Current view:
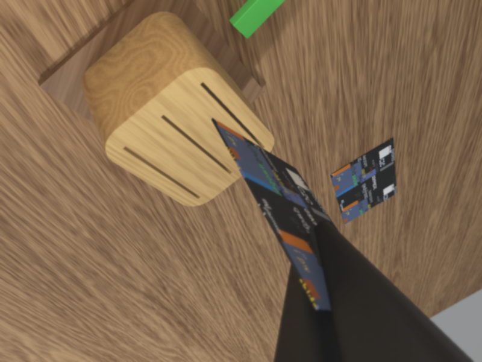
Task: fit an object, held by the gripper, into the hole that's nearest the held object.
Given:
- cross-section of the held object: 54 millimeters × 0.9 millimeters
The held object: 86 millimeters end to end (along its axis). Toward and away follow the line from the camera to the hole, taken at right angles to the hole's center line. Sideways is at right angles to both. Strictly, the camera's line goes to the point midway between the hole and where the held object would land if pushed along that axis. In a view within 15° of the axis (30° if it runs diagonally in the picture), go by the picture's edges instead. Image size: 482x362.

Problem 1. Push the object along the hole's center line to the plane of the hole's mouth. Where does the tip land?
(243, 125)
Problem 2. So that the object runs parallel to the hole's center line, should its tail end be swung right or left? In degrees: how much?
1° right
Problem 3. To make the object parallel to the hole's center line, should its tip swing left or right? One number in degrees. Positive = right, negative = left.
-1
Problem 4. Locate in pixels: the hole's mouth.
(236, 119)
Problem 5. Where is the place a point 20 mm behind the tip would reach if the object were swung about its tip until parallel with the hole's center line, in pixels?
(279, 179)
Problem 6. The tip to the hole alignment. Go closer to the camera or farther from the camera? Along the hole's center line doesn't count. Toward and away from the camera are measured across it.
closer
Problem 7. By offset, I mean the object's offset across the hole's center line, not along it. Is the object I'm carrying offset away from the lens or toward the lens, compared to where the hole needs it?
It's offset away from the lens.
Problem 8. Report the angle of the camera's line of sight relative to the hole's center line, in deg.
48
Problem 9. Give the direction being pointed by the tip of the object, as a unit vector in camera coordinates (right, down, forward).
[-0.36, -0.65, 0.67]
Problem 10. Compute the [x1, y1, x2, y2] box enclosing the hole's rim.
[201, 83, 264, 148]
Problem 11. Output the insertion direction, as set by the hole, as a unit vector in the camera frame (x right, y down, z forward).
[-0.42, -0.70, 0.58]
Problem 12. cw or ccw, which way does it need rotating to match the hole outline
cw
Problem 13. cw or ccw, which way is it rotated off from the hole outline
ccw
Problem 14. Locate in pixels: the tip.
(257, 145)
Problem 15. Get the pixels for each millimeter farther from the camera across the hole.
1.6
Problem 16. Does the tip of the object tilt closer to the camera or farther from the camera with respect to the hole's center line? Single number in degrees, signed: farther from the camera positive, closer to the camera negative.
7
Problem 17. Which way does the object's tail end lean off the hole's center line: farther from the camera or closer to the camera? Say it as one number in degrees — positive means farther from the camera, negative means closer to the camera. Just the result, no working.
-7
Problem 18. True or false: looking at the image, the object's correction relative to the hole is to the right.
False
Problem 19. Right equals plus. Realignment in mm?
-1 mm
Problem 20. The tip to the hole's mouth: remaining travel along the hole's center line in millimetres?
13 mm
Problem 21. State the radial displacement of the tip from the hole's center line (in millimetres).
7
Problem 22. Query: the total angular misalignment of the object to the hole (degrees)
7
